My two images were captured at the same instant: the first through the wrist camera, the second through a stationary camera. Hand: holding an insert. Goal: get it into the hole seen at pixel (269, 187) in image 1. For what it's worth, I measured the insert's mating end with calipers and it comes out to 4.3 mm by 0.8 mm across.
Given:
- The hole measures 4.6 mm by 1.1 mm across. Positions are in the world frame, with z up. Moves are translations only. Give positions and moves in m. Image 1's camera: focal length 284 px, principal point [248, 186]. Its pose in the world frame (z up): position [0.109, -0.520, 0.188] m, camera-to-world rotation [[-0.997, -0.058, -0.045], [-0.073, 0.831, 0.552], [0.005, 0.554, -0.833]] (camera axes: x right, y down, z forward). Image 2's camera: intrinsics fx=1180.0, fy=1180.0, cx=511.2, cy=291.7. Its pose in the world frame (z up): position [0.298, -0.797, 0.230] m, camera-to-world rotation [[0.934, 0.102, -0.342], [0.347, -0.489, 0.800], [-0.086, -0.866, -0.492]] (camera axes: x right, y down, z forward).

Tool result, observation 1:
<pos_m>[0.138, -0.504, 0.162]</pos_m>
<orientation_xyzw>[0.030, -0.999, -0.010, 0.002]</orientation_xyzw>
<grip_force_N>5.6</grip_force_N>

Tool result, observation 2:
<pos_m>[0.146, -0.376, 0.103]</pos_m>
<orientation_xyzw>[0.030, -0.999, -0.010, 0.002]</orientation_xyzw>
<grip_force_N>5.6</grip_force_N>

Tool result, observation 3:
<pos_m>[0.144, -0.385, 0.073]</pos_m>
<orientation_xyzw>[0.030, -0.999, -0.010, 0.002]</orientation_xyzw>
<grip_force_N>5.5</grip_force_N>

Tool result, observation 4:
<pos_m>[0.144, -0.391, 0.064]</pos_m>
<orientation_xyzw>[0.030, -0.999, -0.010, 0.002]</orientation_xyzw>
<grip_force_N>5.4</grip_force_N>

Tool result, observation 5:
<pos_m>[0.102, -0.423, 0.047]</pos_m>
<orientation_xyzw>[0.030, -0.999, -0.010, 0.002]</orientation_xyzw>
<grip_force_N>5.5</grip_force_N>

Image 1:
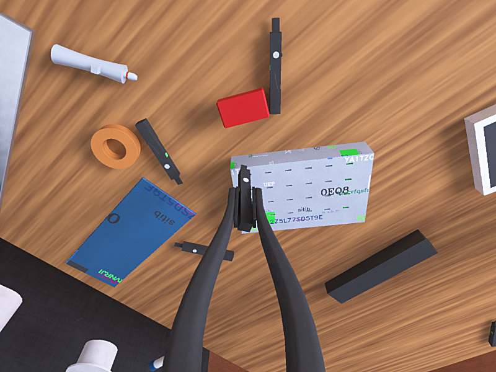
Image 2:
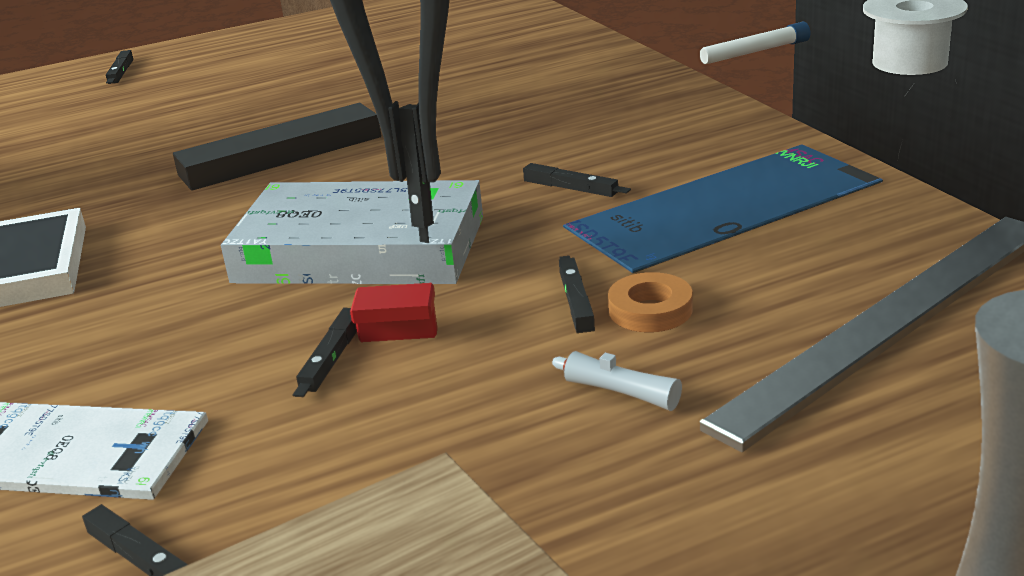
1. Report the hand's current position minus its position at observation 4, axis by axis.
[-0.042, -0.032, -0.017]
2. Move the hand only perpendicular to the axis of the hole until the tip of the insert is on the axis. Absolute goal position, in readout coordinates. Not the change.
[0.082, -0.405, 0.047]
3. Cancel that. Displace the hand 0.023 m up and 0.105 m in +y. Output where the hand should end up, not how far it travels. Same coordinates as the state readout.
[0.102, -0.318, 0.070]
